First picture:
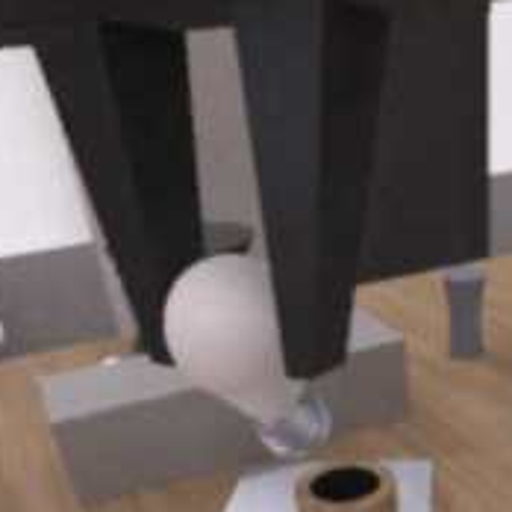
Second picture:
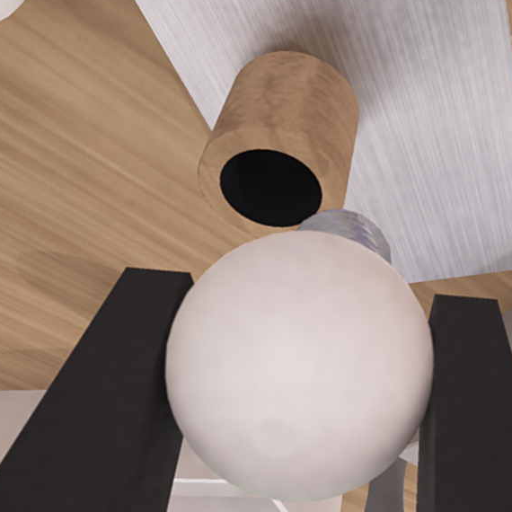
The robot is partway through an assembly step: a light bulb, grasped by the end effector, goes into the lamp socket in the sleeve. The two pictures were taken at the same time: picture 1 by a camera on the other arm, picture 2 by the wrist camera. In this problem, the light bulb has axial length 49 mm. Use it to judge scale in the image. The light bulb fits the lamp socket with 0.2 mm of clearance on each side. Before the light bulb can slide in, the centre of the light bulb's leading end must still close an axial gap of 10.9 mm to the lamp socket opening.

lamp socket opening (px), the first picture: (345, 483)
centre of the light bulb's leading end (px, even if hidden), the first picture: (298, 430)
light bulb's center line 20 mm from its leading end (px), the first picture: (265, 377)
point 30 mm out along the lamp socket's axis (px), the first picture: (330, 363)
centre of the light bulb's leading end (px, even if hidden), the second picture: (340, 257)
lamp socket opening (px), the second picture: (270, 190)
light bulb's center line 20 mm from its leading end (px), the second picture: (322, 306)
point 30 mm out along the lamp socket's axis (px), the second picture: (227, 337)
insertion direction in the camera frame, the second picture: [0.10, -0.74, 0.67]
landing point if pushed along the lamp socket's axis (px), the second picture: (348, 211)
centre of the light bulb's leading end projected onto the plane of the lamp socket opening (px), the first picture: (304, 470)
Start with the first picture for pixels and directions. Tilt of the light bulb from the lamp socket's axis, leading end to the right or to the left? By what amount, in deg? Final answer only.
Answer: 15 deg right
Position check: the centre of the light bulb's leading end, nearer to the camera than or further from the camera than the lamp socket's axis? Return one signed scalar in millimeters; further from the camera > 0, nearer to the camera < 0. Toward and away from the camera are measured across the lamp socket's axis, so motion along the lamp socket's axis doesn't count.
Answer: 9.6
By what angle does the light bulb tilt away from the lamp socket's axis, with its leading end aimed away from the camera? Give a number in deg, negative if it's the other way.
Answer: 26
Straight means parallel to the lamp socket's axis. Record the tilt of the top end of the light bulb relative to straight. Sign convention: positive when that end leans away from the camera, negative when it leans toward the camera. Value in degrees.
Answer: -26°
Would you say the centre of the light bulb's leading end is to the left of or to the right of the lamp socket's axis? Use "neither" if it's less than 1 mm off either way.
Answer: left
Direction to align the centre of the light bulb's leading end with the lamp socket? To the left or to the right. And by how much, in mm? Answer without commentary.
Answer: 9.4 mm right
